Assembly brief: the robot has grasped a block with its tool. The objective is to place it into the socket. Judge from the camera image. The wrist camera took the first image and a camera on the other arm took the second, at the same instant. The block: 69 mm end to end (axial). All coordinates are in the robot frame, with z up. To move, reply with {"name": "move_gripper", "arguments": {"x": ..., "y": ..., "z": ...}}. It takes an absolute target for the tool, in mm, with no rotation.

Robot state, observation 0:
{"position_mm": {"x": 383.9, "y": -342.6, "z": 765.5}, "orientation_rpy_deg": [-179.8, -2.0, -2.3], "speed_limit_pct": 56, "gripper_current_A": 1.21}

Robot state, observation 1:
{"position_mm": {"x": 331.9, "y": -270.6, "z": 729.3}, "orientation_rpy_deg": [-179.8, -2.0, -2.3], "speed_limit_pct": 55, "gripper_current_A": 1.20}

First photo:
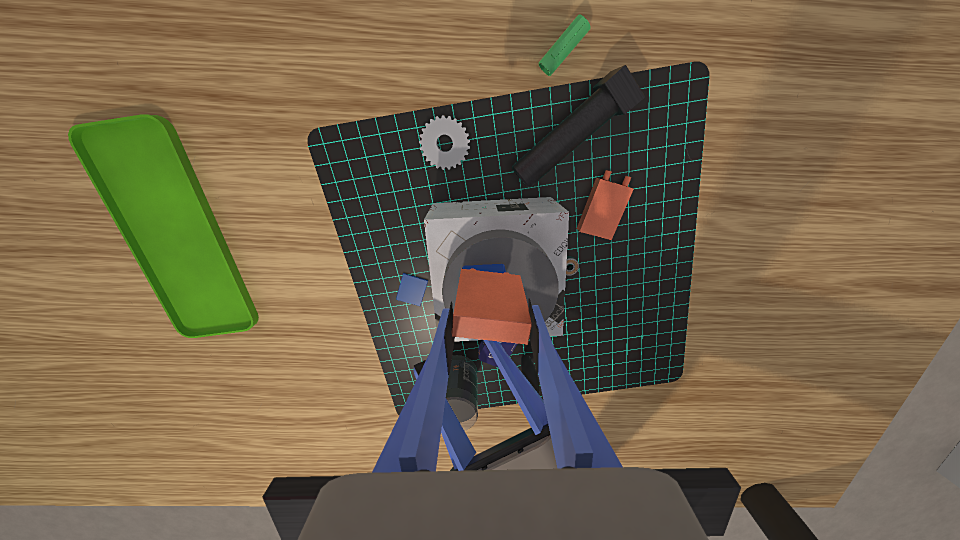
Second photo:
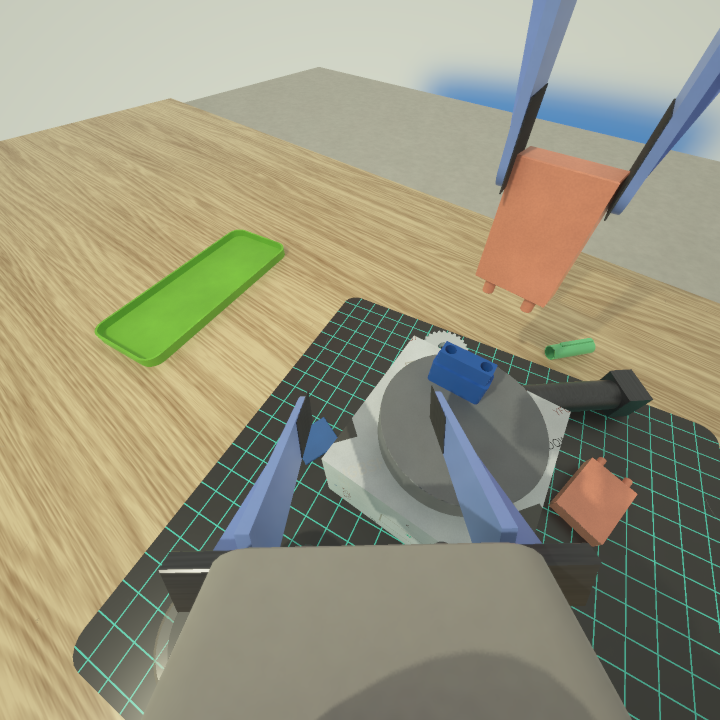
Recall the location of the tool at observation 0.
{"x": 383.9, "y": -342.6, "z": 765.5}

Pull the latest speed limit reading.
55%

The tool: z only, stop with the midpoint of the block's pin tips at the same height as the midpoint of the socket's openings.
{"name": "move_gripper", "arguments": {"x": 331.9, "y": -270.6, "z": 699.2}}

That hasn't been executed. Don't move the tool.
{"name": "move_gripper", "arguments": {"x": 331.9, "y": -270.6, "z": 729.3}}
